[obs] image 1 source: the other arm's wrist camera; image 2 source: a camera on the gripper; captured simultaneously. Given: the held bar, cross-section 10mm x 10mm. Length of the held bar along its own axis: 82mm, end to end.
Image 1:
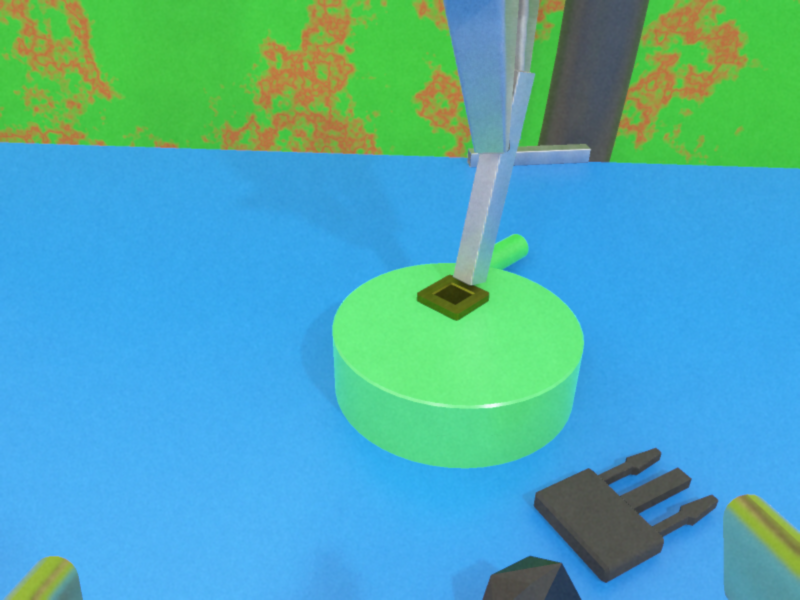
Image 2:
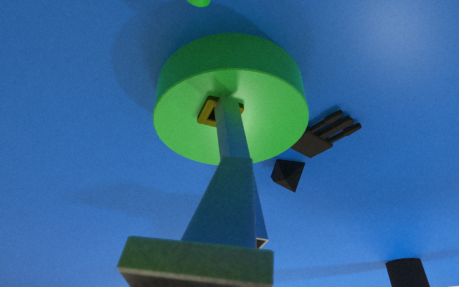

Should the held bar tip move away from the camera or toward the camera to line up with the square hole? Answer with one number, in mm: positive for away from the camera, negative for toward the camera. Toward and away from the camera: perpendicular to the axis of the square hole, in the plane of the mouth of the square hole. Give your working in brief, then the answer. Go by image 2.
Image 2: leading end at [226, 105], square hole at [220, 116]
Image 1: leading end at [469, 279], square hole at [453, 293]
Let g be the gap along the axis, d the offset away from image 2's camera, and s the offset to the right in image 2
s ≈ 3.4 mm
In image 2 it looks -5.7 mm out along the axis: 0.77 g + 0.64 d - 0.01 s = -5.7
In image 1 it looks 6.2 mm out along the axis: 0.85 g - 0.51 d - 0.14 s = 6.2
Solving: g = 1.5 mm, d = -10.6 mm
Answer: 10.6

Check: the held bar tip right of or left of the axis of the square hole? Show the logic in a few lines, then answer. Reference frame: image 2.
Leading end at [226, 105], square hole at [220, 116]
Gap along the axis ≈ 1.4 mm
Pushed straight in, it lands at [226, 103]
Its miss has a component of 6.1 px right
Scale that way ≈ 1.82 px/mm
Offset = 6.1 / 1.82 = 3.4 mm
Answer: Right

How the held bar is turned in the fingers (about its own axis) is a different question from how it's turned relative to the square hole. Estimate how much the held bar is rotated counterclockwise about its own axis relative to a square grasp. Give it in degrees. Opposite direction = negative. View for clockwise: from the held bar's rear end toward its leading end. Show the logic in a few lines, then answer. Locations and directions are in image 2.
Across its leading end, its midline runs from [217, 102] to [234, 108]
Square in the fingers, that would run from [216, 106] to [235, 104]
So it's rolled about 27° clockwise
Answer: -27

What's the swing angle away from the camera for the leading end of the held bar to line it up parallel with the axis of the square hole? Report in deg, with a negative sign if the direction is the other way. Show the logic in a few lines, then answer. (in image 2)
Leading end at [226, 105]
30 mm back along its center line: [232, 143]
If it were straight, that would be at [226, 152]
The difference has a component of 7.9 px toward the camera
At about 1.17 px/mm, that's 7.9 / 1.17 = 6.8 mm
Its rear end leans asin(6.8 / 30) = 13° that way, so its leading end points away from the camera
Answer: -13

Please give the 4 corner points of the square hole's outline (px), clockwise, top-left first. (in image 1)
[433, 293], [451, 283], [473, 293], [455, 304]

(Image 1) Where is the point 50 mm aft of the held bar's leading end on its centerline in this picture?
[497, 156]

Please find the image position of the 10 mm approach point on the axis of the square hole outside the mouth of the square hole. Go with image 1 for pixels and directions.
[454, 271]

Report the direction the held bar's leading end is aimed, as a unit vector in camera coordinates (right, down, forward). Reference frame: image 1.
[-0.17, 0.91, 0.37]

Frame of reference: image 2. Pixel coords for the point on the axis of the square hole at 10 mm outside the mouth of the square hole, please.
[220, 130]

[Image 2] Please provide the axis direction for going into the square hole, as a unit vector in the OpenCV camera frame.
[-0.02, -0.83, 0.56]

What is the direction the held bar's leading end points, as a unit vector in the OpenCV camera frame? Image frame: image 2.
[-0.11, -0.68, 0.73]

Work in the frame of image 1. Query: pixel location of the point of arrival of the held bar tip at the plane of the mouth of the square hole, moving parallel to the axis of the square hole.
[469, 282]

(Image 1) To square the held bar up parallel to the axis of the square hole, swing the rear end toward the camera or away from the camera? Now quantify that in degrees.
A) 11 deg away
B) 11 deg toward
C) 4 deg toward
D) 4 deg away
B
